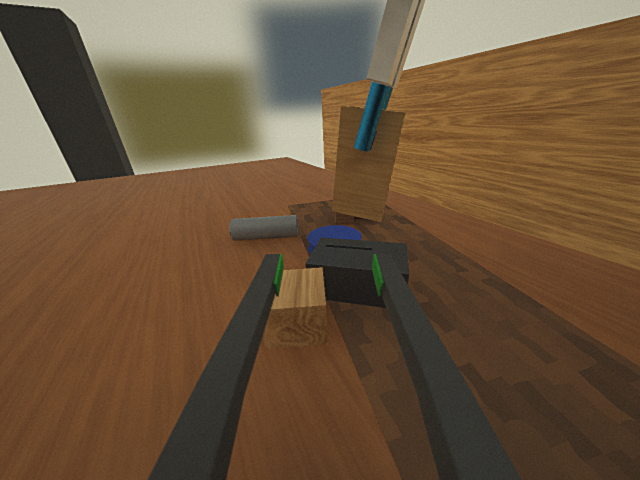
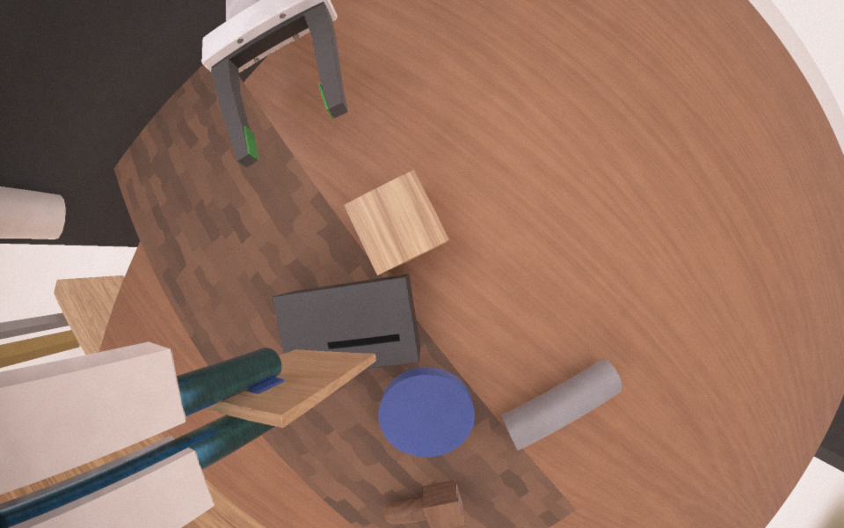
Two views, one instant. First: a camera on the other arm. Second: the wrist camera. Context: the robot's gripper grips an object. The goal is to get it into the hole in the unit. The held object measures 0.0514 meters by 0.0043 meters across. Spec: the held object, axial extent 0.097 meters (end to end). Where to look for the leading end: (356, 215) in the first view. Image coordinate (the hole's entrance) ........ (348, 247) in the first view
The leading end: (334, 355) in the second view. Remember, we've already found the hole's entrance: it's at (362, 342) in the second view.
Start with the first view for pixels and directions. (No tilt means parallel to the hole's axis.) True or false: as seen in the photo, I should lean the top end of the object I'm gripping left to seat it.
True

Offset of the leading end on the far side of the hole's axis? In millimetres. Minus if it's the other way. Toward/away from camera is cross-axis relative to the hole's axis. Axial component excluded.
-4.2

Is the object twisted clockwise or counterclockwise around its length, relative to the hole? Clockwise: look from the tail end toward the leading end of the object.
Clockwise

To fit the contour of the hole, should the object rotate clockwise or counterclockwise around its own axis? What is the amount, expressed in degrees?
7° counterclockwise

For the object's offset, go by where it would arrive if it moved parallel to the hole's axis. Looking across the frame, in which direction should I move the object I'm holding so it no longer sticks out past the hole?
To the left.

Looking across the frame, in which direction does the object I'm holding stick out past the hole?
To the right.

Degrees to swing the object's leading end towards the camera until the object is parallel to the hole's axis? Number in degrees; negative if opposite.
7
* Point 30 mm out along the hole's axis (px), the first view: (348, 222)
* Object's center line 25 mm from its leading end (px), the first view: (359, 192)
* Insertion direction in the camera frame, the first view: [0.05, 0.89, 0.46]
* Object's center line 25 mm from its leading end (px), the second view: (314, 364)
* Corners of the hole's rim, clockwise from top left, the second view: (327, 342), (398, 334), (399, 340), (328, 349)
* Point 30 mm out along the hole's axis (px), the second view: (353, 354)
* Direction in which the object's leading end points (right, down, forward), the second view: [0.16, 0.06, 0.99]
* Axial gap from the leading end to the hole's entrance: 38.8 mm
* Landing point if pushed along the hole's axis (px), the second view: (349, 339)
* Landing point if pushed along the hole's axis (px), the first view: (355, 249)

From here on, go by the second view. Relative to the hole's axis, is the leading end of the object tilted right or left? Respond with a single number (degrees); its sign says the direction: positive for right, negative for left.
8

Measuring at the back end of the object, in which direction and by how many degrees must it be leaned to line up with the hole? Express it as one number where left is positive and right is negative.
-8°

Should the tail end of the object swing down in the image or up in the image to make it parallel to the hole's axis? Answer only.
Down

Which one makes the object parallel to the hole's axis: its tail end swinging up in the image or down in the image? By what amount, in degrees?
5° down
